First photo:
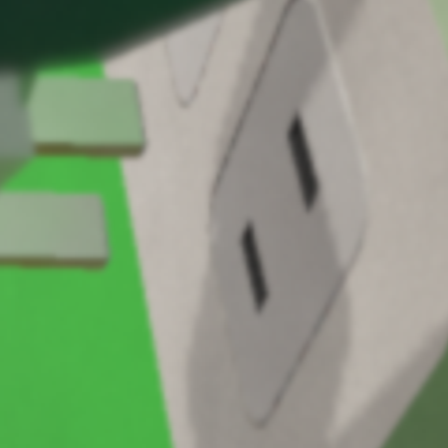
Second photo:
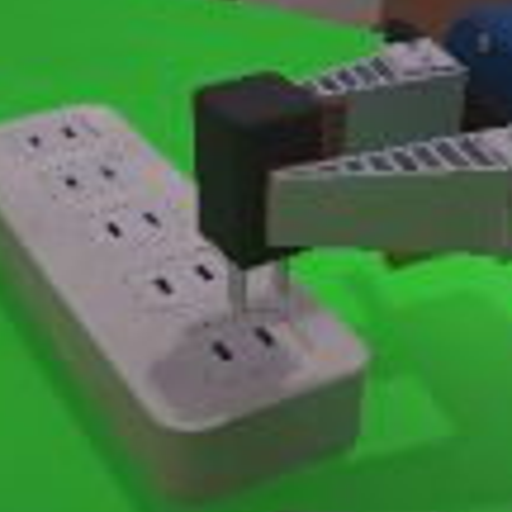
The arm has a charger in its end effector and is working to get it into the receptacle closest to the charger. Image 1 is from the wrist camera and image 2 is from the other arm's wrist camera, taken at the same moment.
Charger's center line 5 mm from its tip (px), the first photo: (54, 175)
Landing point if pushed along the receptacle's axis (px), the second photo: (258, 338)
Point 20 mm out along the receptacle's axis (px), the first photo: (12, 214)
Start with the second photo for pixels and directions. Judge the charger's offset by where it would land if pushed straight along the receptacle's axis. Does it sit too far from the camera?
Yes.
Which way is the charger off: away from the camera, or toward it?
away
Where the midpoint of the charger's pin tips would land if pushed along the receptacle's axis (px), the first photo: (294, 178)
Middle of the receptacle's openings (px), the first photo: (277, 216)
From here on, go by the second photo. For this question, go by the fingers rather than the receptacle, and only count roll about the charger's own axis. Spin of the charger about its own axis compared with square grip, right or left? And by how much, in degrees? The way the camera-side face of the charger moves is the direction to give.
10.3° right
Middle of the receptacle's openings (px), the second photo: (243, 343)
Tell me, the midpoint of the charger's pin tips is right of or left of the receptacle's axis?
Right
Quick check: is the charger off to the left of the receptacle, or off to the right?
It's off to the right.
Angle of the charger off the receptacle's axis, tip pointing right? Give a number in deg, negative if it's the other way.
1.1
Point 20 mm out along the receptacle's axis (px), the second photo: (244, 279)
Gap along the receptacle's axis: 12.6 mm
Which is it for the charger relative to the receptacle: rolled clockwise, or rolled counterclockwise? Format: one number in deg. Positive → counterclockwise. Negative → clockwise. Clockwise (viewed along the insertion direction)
0.7
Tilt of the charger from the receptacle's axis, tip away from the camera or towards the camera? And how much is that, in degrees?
1.5° towards
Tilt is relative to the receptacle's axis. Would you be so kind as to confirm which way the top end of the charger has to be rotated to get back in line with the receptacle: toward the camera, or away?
Toward
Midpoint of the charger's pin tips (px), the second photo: (259, 299)
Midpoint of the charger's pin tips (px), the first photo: (123, 177)
